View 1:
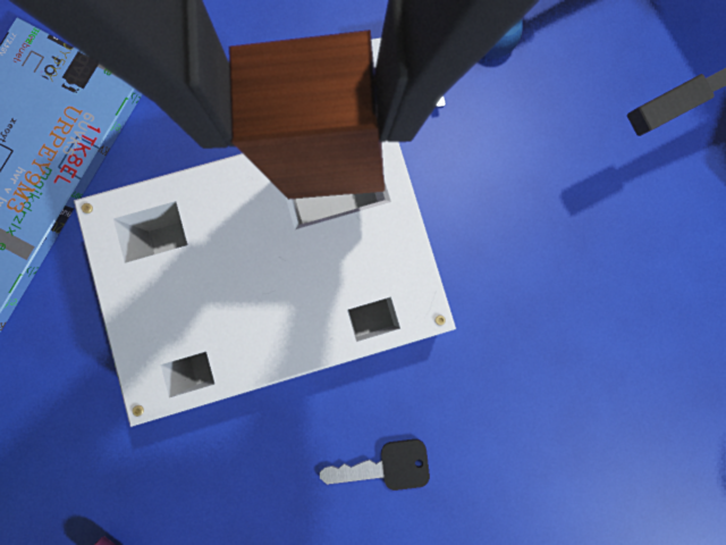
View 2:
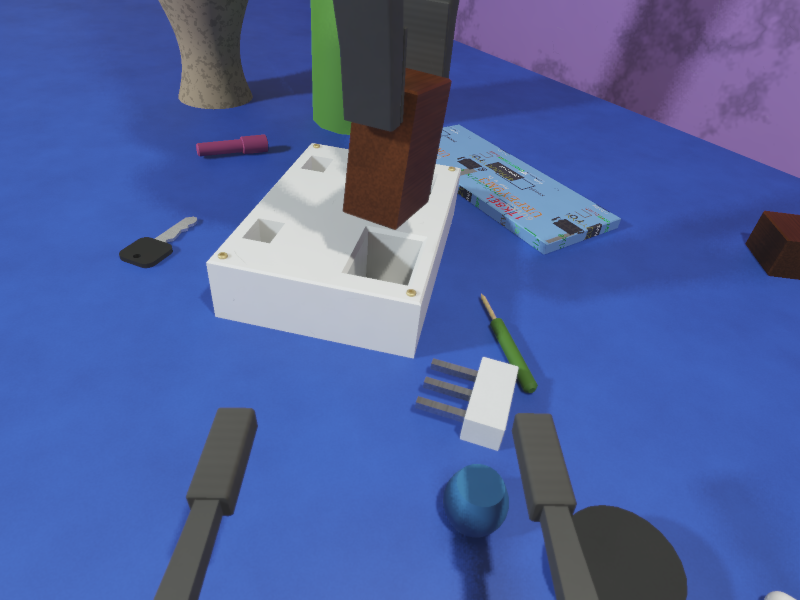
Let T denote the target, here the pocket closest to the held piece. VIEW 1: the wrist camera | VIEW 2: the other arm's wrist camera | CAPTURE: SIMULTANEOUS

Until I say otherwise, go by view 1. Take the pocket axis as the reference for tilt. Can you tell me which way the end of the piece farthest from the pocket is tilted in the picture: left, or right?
Left
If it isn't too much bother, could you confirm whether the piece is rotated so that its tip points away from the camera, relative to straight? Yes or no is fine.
No
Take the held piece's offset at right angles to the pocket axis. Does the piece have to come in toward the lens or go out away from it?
out
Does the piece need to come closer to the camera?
No.
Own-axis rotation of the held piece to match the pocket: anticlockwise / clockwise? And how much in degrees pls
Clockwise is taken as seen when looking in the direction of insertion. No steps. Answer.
13° anticlockwise
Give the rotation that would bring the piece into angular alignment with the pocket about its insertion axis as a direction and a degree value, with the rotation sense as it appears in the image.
anticlockwise 13 deg
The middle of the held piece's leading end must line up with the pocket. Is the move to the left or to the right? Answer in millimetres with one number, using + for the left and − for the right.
1.8
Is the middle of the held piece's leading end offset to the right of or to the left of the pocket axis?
Right
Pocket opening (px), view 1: (332, 180)
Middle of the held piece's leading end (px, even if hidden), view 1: (334, 162)
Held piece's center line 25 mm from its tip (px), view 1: (322, 135)
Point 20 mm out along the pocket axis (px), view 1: (330, 165)
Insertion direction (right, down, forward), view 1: [-0.02, 0.08, 1.00]
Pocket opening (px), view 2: (387, 253)
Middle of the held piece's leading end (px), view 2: (387, 208)
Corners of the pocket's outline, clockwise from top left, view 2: (368, 228), (423, 238), (408, 283), (346, 271)
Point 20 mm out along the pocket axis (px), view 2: (390, 217)
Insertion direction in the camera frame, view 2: [-0.08, 0.78, 0.62]
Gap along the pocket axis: 25.5 mm
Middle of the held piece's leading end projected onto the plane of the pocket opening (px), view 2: (383, 255)
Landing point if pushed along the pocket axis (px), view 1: (337, 182)
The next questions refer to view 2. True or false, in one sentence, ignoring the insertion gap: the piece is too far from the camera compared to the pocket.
False, it is not too far from the camera.
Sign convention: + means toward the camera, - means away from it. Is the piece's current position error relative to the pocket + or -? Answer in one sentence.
The error is +.
